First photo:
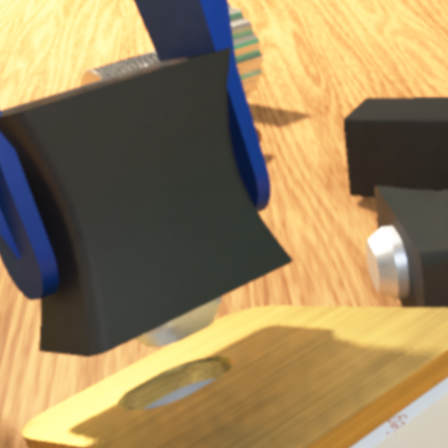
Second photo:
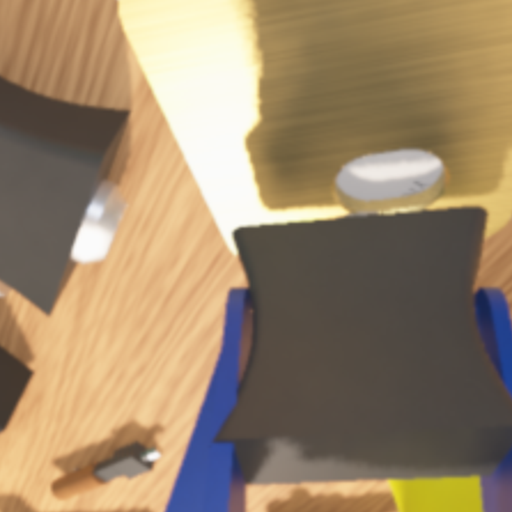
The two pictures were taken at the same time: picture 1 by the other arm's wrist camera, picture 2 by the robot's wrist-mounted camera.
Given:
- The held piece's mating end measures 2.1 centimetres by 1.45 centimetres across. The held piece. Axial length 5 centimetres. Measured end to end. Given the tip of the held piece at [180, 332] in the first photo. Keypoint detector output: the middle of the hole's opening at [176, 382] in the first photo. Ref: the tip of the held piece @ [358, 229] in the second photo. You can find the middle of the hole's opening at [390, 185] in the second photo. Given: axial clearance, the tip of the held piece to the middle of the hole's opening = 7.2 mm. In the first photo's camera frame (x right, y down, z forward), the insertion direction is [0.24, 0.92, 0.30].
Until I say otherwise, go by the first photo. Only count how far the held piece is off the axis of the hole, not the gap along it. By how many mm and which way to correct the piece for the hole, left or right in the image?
3.8 mm left
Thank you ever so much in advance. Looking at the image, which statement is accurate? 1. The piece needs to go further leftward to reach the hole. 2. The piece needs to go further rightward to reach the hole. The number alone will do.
1
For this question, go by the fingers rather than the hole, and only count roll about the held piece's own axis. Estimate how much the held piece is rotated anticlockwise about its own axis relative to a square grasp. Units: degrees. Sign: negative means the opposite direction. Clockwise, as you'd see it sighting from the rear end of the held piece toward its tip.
+7
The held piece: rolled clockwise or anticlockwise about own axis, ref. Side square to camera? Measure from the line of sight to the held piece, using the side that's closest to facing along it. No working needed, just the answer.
Anticlockwise
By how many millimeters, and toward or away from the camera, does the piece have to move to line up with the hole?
8.0 mm toward the camera.
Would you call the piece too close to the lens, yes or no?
No
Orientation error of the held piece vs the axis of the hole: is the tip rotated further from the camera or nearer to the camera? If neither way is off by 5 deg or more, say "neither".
neither
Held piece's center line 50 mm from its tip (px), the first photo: [99, 85]
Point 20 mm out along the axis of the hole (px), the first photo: [144, 286]
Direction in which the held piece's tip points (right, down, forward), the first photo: [0.24, 0.92, 0.30]
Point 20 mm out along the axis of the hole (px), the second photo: [397, 259]
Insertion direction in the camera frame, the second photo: [0.00, -0.83, 0.56]
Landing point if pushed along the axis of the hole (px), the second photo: [356, 205]
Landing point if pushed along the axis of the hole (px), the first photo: [190, 365]
